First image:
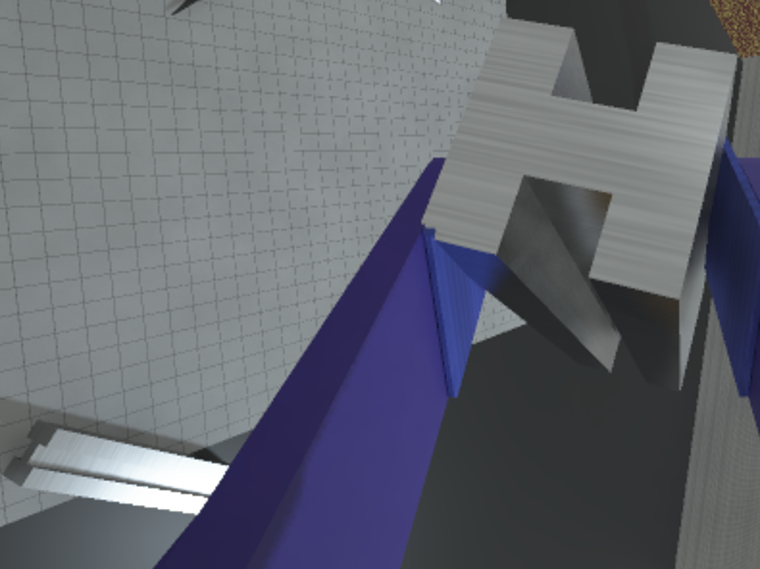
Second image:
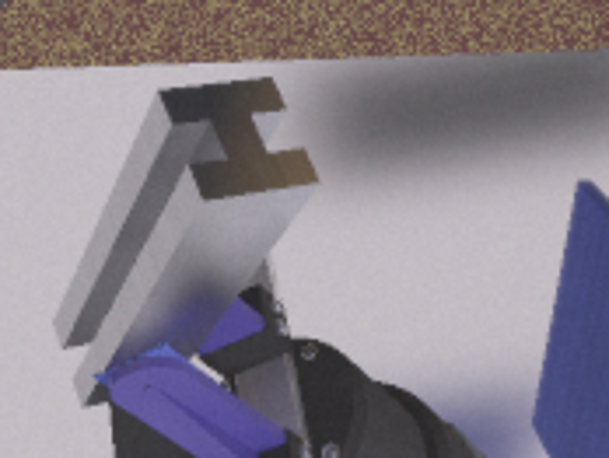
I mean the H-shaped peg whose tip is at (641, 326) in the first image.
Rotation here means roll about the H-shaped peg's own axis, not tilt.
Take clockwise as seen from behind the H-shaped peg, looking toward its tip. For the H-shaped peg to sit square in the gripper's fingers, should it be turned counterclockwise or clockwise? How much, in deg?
counterclockwise, 16°

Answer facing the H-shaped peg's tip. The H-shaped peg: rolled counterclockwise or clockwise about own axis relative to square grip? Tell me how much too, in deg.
counterclockwise, 16°

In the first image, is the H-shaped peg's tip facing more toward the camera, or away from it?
away

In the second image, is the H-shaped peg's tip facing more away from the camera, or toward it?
toward
